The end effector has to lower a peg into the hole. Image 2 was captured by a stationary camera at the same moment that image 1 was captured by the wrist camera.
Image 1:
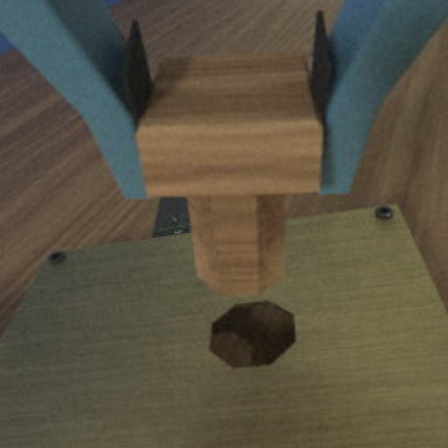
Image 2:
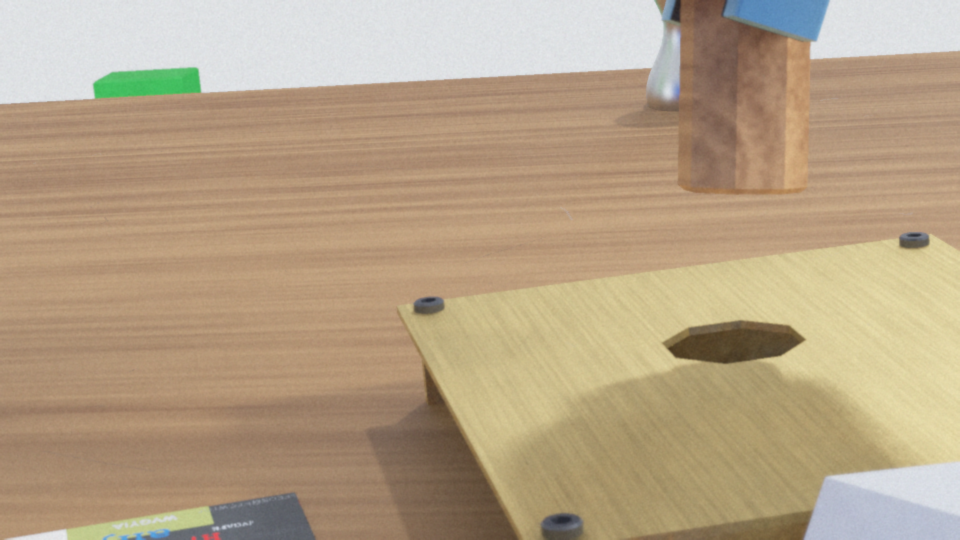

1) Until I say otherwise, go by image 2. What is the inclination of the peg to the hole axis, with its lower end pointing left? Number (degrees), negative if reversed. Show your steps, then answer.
Lower end at (742, 191)
20 mm back along its center line: (744, 72)
If it were straight, that would be at (735, 74)
The difference has a component of 9.5 px right
At about 6.01 px/mm, that's 9.5 / 6.01 = 1.6 mm
Its tail end leans asin(1.6 / 20) = 5° that way, so its lower end points left
=> 5

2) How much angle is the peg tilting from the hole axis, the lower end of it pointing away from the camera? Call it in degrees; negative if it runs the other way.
-10

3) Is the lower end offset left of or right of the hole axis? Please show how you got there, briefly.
Lower end at (742, 191), hole at (733, 341)
Gap along the axis ≈ 25.6 mm
Pushed straight in, it lands at (750, 335)
Its miss has a component of 17.4 px right
Scale that way ≈ 5.86 px/mm
Offset = 17.4 / 5.86 = 3.0 mm
=> right

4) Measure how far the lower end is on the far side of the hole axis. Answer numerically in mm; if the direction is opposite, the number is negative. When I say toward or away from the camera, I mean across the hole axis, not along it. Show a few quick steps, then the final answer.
Image 2: lower end at (742, 191), hole at (733, 341)
Image 1: lower end at (240, 265), hole at (252, 332)
Let g be the gap along the axis, d the offset away from image 2's camera, and s the offset to the right in image 2
s ≈ 3.0 mm
In image 2 it looks 25.3 mm out along the axis: 0.95 g + 0.3 d = 25.3
In image 1 it looks 1.1 mm across the axis (right is positive): 0.9 d - 0.44 s = 1.1
Solving: g = 25.8 mm, d = 2.7 mm
=> 2.7
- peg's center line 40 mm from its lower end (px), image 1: (232, 120)
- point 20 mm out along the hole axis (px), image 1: (238, 274)
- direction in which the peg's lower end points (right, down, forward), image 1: [0.07, 0.81, 0.58]
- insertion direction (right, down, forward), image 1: [0.21, 0.87, 0.46]
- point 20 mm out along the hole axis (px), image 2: (726, 228)
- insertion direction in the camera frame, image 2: [0.09, 0.96, 0.26]
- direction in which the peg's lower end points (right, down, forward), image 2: [-0.01, 1.00, 0.10]
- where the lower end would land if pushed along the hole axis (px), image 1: (258, 341)
